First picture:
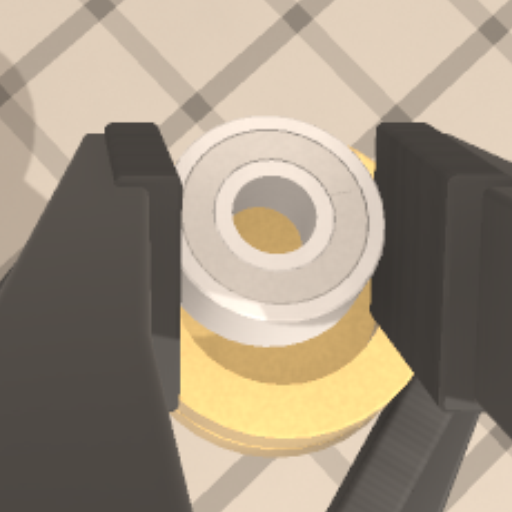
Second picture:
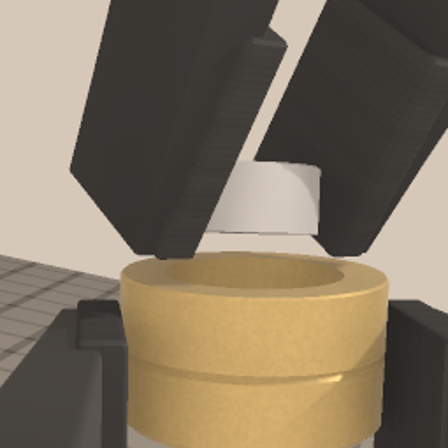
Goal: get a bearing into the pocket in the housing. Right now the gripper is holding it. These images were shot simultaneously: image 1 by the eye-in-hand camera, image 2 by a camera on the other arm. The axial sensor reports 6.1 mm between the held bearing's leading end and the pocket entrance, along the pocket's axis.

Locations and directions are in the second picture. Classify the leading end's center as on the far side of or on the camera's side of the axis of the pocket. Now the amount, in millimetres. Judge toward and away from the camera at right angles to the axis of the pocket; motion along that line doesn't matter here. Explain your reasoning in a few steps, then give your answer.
The second picture: leading end at (229, 232), pocket at (252, 272)
The first picture: leading end at (261, 244), pocket at (279, 277)
Let g be the gap along the axis, d the offset away from the second picture's camera, and s the offset to the right in the second picture
s ≈ -3.8 mm
In the second picture it looks 6.1 mm out along the axis: 0.98 g + 0.17 d = 6.1
In the first picture it looks 3.4 mm out along the axis: 0.23 g + 0.91 d - 0.35 s = 3.4
Solving: g = 6.1 mm, d = 0.7 mm
=> 0.7 mm to the far side

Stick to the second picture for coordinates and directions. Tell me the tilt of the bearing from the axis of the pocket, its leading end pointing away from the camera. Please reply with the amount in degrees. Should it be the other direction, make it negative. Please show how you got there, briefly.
If it were straight, the bearing would be seen about 82° from end-on
It's seen about 91° from end-on
Its rear end leans 91 - 82 = 9° away from the camera, so its leading end points towards the camera
=> -9

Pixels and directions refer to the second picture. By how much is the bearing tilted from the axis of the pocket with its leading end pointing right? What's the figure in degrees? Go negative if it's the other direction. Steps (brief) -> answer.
Leading end at (229, 232)
10 mm back along its center line: (231, 168)
If it were straight, that would be at (231, 168)
The difference has a component of 0.3 px right
At about 6.51 px/mm, that's 0.3 / 6.51 = 0.0 mm
Its rear end leans asin(0.0 / 10) = 0° that way
=> 0
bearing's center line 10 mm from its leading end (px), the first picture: (274, 215)
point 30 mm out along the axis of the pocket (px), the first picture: (297, 216)
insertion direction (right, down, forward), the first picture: [0.10, 0.33, 0.94]
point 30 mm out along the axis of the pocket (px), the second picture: (259, 75)
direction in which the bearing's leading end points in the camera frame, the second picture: [-0.03, 1.00, 0.06]
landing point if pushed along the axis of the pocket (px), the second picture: (228, 270)
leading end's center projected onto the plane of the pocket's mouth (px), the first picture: (258, 255)

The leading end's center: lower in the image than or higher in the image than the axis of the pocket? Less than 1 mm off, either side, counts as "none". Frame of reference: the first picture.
higher

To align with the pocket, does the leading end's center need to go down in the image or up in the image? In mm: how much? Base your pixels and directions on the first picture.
3.0 mm down
